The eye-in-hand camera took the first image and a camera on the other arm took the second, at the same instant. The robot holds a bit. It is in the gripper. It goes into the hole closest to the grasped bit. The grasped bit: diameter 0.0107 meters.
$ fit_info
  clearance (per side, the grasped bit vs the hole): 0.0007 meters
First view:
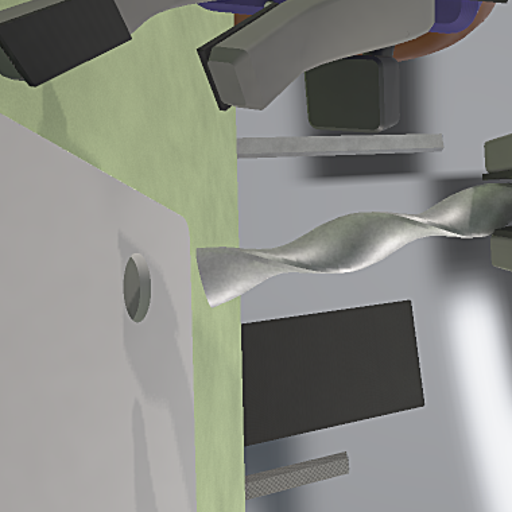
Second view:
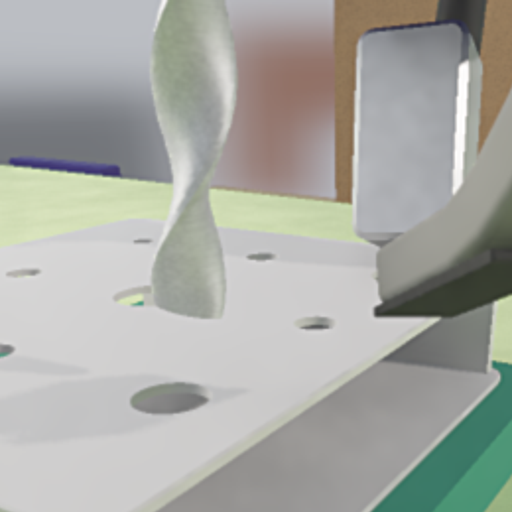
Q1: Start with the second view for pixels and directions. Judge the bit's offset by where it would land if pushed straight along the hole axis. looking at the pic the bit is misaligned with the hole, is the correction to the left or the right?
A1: to the left
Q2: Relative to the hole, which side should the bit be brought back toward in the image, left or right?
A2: Left
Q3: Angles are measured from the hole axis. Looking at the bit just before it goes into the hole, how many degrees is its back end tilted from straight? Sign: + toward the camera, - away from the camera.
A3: +5°
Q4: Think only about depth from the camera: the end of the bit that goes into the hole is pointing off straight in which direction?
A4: Away from the camera
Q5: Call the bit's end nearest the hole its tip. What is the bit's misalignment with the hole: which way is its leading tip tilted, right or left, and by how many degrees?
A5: Left, 7 degrees
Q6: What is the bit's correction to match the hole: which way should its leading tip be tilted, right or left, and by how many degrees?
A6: Right, 7 degrees
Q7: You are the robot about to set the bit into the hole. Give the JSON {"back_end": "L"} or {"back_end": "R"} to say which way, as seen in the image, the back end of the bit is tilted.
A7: {"back_end": "R"}
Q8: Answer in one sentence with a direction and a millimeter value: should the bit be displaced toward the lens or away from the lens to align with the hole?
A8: It should be displaced 4.4 mm toward the lens.
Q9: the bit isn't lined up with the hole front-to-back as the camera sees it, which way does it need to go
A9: forward, toward the camera
